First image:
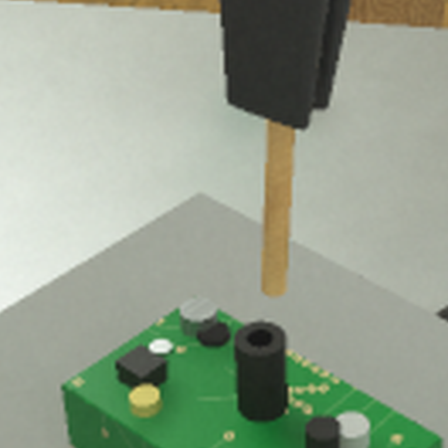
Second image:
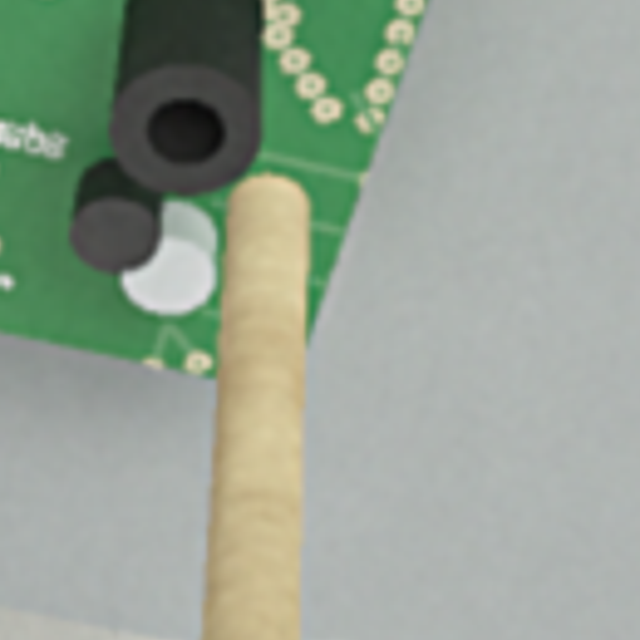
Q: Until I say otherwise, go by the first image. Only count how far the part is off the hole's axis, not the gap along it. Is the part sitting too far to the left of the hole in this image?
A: No
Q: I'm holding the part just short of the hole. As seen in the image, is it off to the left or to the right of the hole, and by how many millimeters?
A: To the right, 2.7 mm
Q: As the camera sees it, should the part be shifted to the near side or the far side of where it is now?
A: the near side
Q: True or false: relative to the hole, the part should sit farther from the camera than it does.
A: False
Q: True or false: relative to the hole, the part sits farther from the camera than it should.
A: True
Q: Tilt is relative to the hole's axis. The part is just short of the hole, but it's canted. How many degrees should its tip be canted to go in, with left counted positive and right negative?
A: -3.2°
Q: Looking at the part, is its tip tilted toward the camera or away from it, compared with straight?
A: away
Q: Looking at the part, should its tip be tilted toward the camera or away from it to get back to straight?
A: toward
